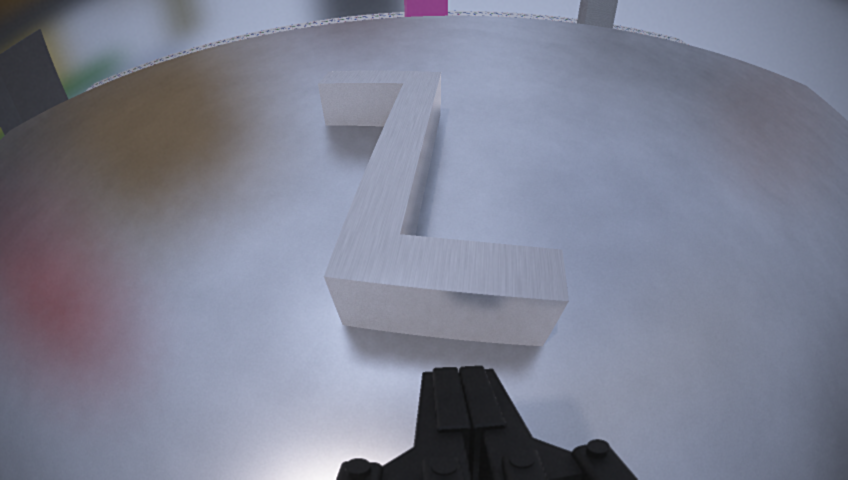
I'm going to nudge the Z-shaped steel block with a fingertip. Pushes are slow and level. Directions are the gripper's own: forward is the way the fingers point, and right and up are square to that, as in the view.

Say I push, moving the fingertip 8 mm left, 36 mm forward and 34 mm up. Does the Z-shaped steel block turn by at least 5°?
No
